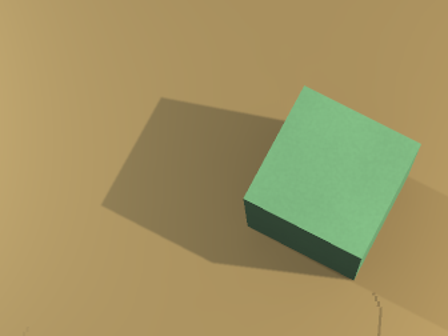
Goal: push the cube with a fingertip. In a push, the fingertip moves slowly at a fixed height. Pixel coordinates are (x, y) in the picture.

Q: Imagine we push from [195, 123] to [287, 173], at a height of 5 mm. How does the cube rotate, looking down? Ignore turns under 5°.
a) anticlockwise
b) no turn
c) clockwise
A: b
